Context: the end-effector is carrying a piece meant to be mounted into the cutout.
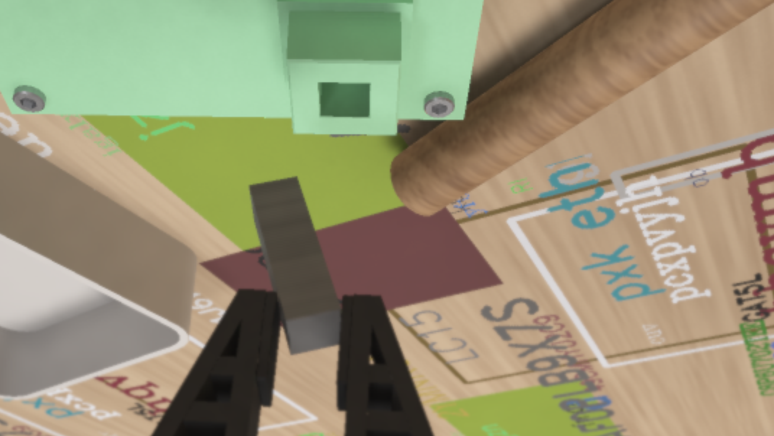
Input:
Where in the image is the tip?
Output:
(275, 198)
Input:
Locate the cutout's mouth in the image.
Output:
(344, 100)
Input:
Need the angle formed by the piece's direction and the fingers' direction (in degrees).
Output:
20°
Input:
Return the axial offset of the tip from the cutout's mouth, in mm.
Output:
23.1 mm
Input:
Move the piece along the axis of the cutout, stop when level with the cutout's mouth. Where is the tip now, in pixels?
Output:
(282, 87)
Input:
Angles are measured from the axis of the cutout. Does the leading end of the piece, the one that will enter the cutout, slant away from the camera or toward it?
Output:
away
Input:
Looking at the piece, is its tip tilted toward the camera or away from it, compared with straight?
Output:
away
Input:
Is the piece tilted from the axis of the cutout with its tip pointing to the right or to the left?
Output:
left
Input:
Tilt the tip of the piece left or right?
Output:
Right
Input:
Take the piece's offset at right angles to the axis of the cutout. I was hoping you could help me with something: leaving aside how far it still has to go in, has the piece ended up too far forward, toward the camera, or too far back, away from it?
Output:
forward
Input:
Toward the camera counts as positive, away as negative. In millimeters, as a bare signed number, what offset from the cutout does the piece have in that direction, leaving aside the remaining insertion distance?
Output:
2.5
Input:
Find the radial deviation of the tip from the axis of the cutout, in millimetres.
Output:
11.2 mm
